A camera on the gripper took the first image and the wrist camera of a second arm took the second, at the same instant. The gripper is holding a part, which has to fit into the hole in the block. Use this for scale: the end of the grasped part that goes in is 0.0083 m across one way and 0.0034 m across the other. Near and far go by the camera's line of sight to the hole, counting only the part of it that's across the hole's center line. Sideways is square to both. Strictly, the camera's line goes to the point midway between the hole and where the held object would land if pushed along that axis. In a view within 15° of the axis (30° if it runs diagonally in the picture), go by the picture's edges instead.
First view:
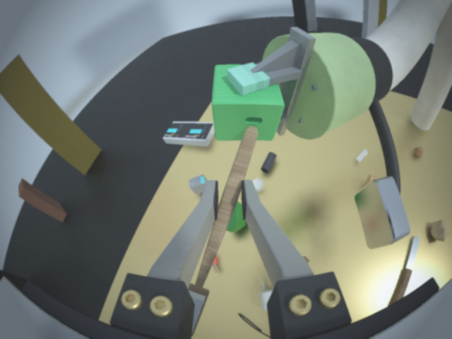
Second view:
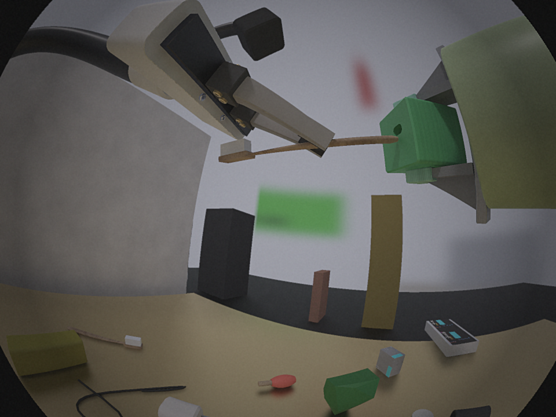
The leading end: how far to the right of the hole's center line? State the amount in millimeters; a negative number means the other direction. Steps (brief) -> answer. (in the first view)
Leading end at x=252, y=127, hole at x=253, y=120
Gap along the axis ≈ 0.9 mm
Pushed straight in, it lands at x=252, y=126
Its miss has a component of 1.6 px to the left
Scale that way ≈ 1.66 px/mm
Offset = 1.6 / 1.66 = 1.0 mm
So: -1.0
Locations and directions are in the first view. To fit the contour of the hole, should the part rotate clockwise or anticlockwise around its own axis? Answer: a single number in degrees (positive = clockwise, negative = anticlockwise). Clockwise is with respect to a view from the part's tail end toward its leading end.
-2
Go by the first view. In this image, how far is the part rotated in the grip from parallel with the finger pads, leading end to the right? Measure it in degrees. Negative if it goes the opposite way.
18
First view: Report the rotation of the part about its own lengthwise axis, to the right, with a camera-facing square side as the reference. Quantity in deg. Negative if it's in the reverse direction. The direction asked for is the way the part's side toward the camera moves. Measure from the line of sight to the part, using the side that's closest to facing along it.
-3
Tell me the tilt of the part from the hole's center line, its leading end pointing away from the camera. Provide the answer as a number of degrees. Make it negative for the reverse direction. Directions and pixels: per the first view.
4
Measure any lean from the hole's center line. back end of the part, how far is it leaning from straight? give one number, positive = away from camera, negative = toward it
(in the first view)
-4°
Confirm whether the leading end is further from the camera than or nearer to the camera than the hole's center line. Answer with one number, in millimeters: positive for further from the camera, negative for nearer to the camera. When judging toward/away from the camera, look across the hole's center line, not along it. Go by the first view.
5.4
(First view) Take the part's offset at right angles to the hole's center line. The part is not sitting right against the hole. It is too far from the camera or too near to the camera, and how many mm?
Too far from the camera, by 5.4 mm.
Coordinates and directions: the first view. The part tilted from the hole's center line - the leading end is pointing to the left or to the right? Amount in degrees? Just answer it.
right, 18°
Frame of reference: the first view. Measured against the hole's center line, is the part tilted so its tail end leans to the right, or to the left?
left
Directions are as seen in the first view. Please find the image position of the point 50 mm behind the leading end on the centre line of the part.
x=227, y=205
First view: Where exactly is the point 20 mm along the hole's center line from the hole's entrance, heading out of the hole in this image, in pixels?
x=256, y=149
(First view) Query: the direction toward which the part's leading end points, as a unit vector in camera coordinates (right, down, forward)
[0.31, -0.84, 0.45]
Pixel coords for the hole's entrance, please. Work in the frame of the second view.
x=397, y=130
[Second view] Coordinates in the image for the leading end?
x=397, y=139
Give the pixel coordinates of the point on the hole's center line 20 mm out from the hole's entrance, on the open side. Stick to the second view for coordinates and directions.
x=365, y=128
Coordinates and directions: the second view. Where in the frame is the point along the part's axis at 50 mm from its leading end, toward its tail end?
x=312, y=145
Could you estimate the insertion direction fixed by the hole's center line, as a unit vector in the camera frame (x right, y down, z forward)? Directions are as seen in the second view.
[0.99, -0.05, -0.09]
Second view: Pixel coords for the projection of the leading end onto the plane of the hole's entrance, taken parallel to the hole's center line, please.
x=399, y=139
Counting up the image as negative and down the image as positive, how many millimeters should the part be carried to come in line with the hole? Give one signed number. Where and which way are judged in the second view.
-5.2 mm
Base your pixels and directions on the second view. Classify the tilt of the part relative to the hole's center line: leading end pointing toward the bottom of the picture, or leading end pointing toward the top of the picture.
up
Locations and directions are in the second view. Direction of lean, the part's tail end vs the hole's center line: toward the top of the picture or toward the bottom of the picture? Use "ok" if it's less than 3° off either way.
down
